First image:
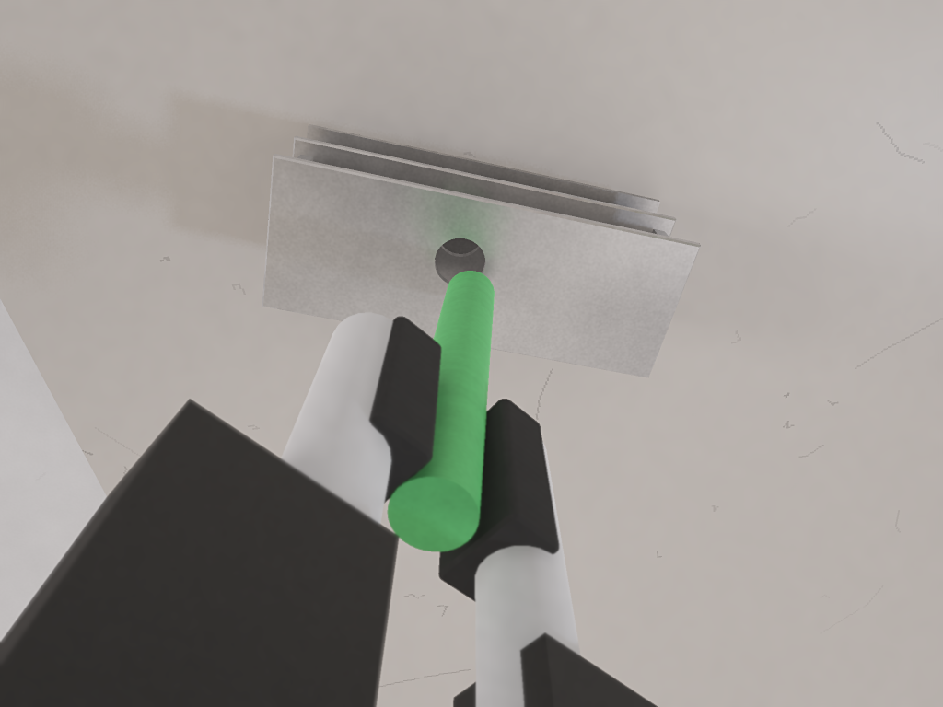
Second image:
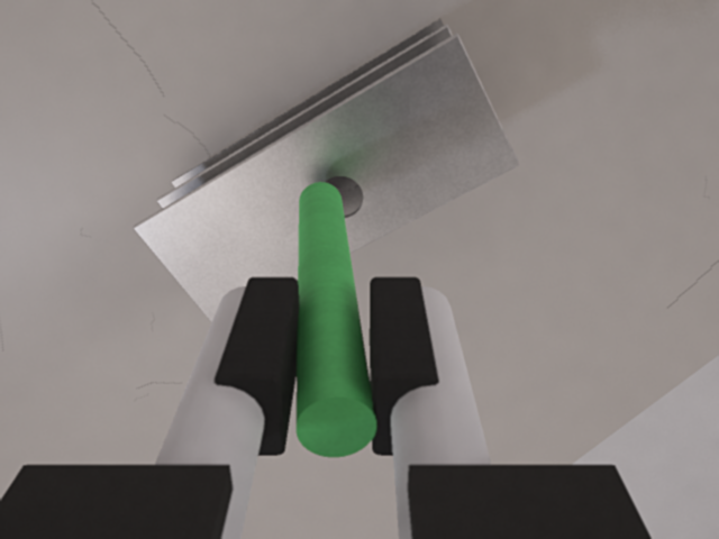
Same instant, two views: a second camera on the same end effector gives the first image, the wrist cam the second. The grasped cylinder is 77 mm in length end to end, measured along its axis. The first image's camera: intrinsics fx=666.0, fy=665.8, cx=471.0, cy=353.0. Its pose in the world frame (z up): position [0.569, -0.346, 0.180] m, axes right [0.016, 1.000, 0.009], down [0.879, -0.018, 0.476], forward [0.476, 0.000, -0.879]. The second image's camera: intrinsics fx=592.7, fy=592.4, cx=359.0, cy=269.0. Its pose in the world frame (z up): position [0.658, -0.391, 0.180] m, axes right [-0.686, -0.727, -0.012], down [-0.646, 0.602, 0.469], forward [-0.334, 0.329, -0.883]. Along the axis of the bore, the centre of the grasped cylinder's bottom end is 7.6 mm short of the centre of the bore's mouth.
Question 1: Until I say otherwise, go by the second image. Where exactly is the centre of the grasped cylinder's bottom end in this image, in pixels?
x=320, y=202
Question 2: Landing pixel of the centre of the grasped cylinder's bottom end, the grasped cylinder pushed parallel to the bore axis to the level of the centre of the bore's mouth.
x=322, y=191
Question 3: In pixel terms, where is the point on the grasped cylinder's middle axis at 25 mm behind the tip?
x=323, y=248
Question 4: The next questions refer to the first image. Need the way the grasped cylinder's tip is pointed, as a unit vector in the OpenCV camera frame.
[0.05, -0.41, 0.91]
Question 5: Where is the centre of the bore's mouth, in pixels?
x=460, y=262
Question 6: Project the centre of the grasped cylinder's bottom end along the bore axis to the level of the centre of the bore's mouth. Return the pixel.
x=470, y=280
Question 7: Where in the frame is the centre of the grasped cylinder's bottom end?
x=470, y=293
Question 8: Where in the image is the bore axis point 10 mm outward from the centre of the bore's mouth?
x=459, y=279
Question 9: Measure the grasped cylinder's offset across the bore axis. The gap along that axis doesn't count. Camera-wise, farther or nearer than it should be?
Farther
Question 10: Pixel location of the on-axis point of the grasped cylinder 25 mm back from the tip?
x=463, y=337
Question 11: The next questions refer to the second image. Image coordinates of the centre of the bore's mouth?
x=340, y=197
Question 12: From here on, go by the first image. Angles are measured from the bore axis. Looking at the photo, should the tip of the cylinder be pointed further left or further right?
It should be pointed further left.
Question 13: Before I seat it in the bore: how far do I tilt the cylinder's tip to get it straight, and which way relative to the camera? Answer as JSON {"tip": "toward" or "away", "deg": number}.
{"tip": "toward", "deg": 4}
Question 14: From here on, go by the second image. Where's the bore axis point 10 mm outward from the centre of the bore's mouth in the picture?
x=339, y=212
